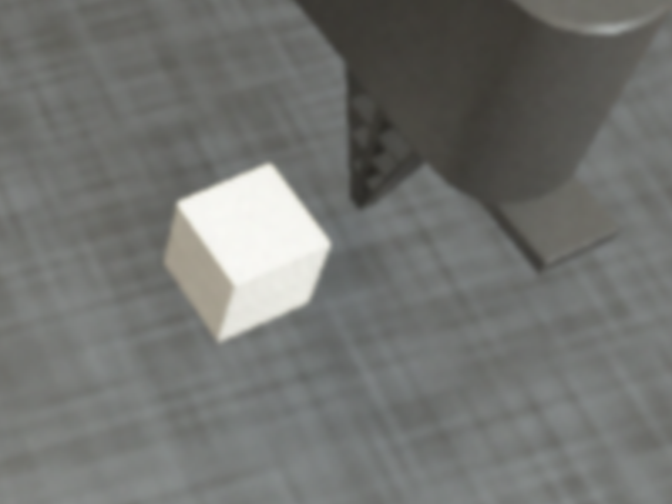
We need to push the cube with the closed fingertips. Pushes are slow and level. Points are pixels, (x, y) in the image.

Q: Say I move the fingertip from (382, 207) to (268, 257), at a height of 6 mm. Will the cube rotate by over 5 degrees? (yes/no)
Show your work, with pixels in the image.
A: In the image, it goes mostly left.
The center of mass is at (243, 253). Projected to the push's height, it's at (238, 271).
The push's line passes through the center of mass.
Pushing left, through the center of mass, slides it with almost no turn.
Answer: no
